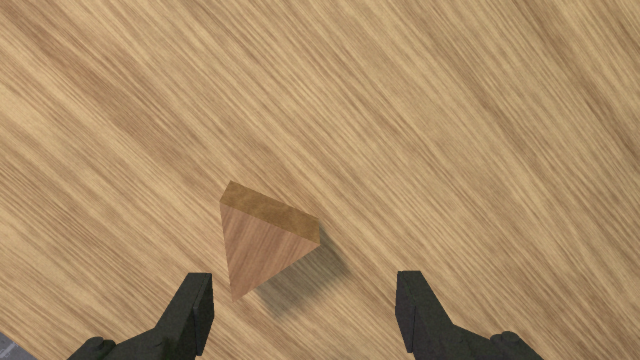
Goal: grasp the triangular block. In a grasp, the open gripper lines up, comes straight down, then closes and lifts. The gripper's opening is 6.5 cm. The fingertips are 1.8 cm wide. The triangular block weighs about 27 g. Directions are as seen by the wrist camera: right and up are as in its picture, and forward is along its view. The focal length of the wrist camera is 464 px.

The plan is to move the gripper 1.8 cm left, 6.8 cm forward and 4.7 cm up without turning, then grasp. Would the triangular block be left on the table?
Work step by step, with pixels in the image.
Open fingertips: (208, 166) and (338, 166)
Their height above the table: 1.9 cm
Way in: clear.
Between the pads: nothing. They close 0.4 cm to the side of it.
Answer: Yes.
